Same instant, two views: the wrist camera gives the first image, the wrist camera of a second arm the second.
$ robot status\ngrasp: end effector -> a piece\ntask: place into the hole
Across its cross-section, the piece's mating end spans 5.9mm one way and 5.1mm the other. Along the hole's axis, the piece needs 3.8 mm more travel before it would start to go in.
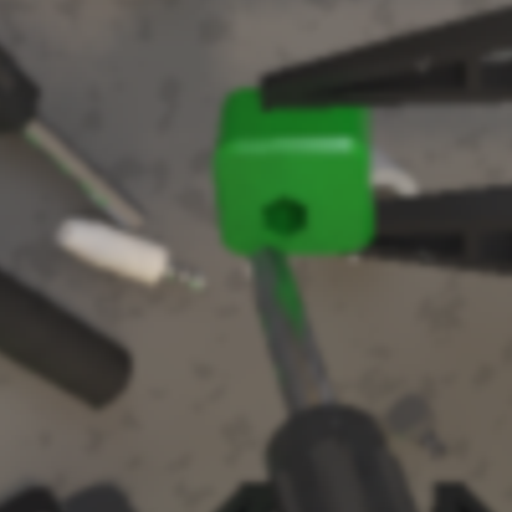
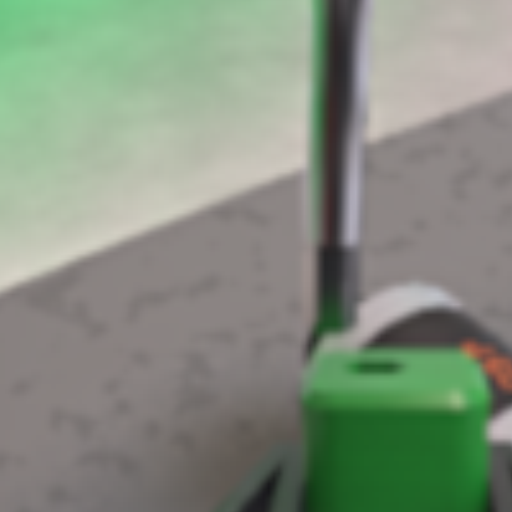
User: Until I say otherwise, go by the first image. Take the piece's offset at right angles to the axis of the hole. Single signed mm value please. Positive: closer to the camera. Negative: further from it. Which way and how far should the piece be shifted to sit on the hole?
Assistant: 4.9
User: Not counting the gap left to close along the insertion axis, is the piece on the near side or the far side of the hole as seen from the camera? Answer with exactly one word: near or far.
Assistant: far
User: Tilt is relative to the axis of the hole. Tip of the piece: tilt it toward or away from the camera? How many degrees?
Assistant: Toward, 5°
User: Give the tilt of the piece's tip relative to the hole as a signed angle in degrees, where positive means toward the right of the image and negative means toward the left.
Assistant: -11°
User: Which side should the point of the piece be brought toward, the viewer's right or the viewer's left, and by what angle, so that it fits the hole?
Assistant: The viewer's right, 11°
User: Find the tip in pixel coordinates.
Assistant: (267, 263)
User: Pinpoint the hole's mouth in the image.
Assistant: (284, 217)
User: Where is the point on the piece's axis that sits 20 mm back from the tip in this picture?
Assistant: (292, 347)
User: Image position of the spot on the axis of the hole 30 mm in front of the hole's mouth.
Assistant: (274, 360)
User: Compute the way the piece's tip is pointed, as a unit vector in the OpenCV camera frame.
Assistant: [-0.23, -0.61, 0.75]
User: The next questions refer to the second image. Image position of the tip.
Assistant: (329, 326)
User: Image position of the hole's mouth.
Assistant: (374, 367)
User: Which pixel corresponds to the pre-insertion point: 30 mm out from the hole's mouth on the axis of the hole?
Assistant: (371, 71)
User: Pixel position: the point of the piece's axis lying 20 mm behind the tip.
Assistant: (336, 140)
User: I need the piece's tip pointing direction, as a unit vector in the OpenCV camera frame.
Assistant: [-0.06, 0.87, 0.48]
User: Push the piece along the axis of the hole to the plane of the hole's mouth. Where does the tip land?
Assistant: (330, 362)
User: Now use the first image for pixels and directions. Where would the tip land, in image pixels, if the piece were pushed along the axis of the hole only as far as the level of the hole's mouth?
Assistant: (268, 246)
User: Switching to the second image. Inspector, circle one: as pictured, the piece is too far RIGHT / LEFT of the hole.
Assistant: Left
